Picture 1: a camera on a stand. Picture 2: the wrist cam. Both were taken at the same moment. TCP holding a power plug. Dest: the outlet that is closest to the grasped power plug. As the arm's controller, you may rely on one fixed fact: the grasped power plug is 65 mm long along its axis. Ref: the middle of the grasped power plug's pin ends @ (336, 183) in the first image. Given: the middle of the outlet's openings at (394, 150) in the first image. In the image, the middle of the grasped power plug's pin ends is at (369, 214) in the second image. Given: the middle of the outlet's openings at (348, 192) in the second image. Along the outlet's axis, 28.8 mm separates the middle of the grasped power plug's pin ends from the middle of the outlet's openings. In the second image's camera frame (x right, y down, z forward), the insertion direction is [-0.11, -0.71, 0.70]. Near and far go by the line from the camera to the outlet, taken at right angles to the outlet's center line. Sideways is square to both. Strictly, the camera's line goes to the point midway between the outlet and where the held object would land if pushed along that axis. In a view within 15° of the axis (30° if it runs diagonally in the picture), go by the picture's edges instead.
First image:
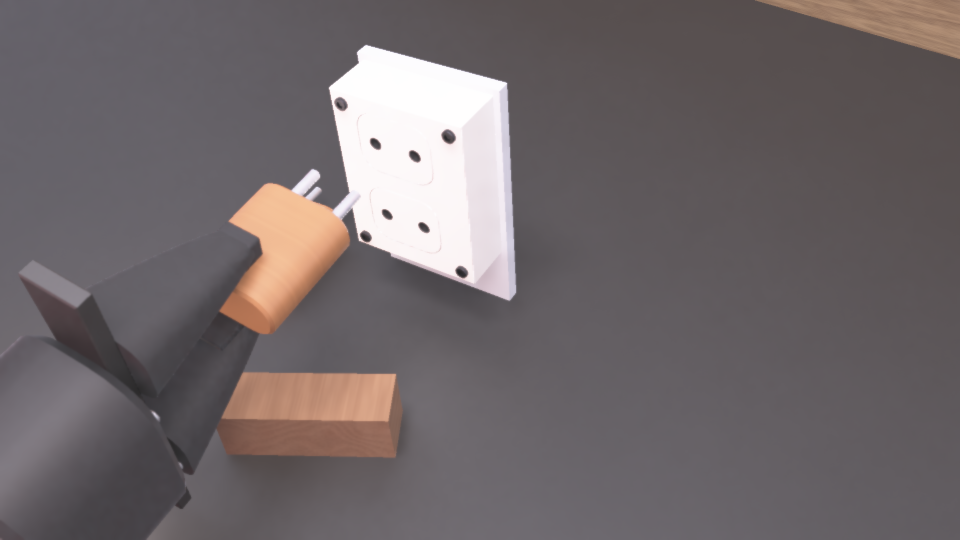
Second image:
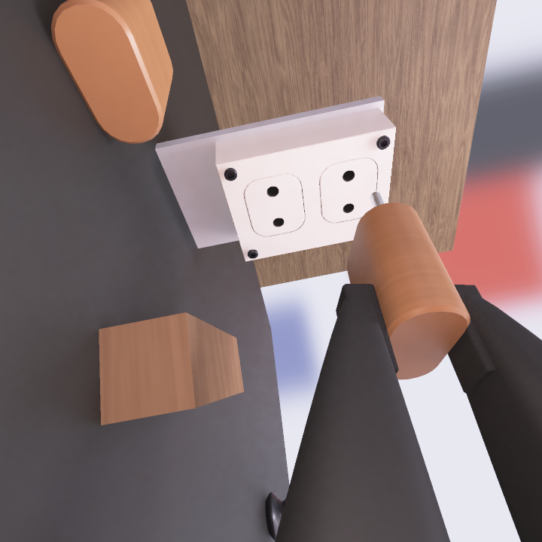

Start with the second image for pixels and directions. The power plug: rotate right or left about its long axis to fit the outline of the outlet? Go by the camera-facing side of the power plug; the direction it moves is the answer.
Left
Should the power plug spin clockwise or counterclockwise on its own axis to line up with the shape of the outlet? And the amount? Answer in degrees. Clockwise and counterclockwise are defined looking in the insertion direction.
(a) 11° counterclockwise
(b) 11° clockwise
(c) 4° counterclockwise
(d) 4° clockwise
a
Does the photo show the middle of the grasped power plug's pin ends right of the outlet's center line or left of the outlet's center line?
Right
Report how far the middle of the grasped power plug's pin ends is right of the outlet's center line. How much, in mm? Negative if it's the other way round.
3.6
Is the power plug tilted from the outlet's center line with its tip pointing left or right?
Right
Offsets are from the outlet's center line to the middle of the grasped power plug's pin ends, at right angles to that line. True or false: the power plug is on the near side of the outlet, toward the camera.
True
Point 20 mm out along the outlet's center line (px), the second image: (360, 216)
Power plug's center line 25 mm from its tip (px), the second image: (383, 255)
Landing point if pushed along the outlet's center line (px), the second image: (350, 179)
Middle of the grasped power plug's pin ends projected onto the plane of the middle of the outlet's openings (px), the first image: (379, 143)
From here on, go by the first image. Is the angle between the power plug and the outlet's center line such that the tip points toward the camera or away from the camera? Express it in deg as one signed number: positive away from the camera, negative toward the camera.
-4
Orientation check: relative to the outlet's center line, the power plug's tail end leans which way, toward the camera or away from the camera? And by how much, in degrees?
4° away
